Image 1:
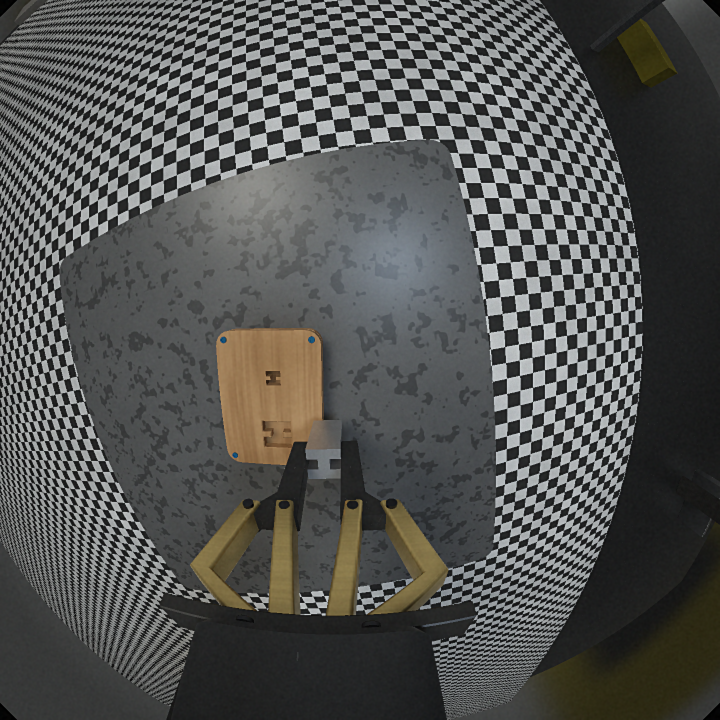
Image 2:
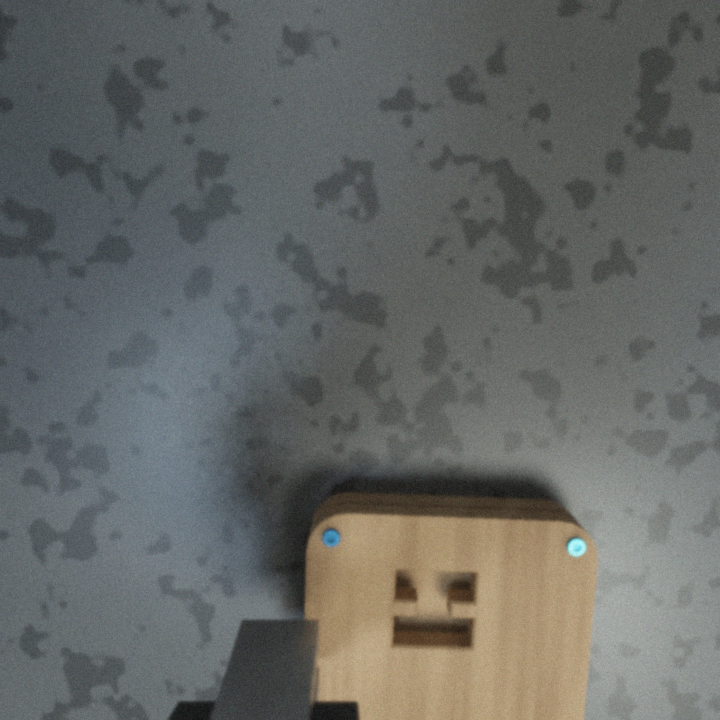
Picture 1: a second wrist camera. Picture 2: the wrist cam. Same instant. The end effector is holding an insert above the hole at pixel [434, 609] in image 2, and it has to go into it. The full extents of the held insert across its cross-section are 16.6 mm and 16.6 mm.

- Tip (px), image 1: [328, 433]
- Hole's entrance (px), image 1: [277, 435]
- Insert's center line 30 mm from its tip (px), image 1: [325, 456]
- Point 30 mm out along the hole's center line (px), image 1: [266, 457]
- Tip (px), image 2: [281, 654]
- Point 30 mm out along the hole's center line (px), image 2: [450, 689]
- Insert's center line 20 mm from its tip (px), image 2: [269, 715]
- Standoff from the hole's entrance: 9.4 mm
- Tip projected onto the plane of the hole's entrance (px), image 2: [285, 632]
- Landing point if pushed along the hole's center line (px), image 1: [329, 426]
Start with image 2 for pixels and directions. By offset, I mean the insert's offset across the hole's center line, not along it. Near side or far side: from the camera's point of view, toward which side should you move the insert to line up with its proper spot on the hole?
Near side
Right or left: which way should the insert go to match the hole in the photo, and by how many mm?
Right, 34.2 mm
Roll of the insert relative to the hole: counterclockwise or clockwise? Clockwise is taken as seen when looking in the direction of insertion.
Counterclockwise
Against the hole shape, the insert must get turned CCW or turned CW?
CW
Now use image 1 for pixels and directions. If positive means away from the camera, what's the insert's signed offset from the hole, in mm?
-17.4 mm
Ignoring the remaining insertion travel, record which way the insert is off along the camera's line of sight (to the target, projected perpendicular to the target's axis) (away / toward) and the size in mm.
Toward, 17.4 mm
